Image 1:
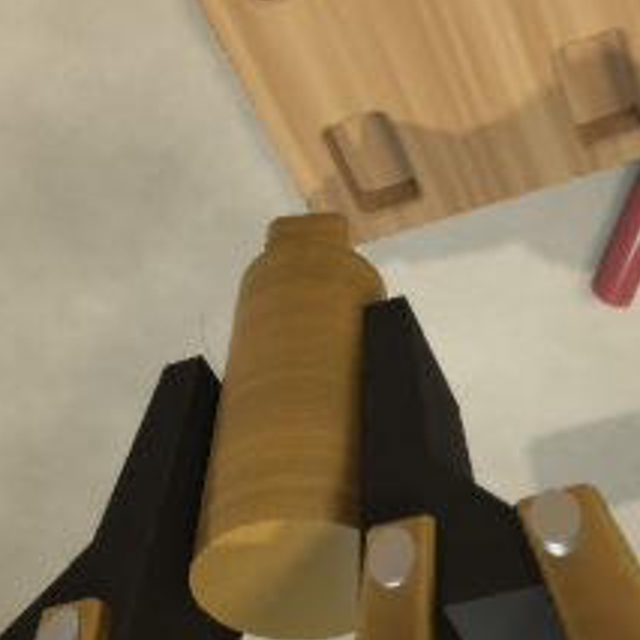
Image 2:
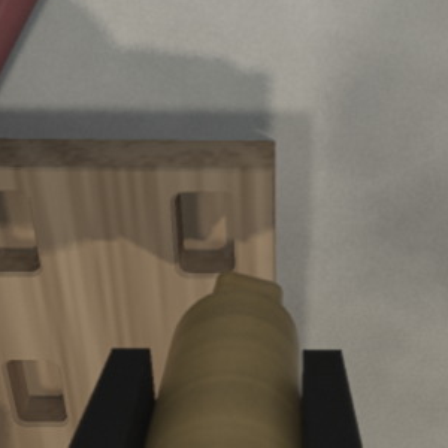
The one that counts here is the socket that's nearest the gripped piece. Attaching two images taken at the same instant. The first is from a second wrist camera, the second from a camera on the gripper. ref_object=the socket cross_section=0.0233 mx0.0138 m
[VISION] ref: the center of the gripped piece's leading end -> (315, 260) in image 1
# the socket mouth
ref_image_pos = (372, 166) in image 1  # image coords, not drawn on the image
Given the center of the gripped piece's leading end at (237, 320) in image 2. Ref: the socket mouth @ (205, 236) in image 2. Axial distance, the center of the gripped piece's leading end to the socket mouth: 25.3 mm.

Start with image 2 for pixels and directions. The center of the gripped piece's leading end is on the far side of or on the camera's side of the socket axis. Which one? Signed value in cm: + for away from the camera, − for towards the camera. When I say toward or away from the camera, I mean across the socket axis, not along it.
0.06
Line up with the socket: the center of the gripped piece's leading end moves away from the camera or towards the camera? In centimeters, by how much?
0.06 cm towards
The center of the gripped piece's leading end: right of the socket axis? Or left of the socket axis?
right
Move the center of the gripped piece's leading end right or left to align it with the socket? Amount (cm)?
0.98 cm left
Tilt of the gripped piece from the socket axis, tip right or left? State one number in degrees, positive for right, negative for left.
0.7
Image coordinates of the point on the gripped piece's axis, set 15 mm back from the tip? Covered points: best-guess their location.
(232, 375)
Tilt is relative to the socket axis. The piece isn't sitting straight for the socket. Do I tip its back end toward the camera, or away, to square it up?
Away
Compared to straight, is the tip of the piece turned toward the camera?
No
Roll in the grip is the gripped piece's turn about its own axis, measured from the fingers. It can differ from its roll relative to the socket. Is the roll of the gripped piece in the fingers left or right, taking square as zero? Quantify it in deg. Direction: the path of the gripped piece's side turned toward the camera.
15.9° right
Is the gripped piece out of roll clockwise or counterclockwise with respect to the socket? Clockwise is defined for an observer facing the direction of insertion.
clockwise
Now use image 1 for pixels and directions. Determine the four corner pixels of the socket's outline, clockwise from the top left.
(318, 132), (383, 110), (423, 200), (362, 219)
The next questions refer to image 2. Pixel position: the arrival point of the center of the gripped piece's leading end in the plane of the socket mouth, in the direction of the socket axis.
(245, 243)
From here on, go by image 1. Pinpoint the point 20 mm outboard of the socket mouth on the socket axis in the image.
(372, 232)
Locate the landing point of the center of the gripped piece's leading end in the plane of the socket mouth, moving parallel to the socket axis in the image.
(325, 173)
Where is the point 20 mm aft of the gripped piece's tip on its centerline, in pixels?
(310, 366)
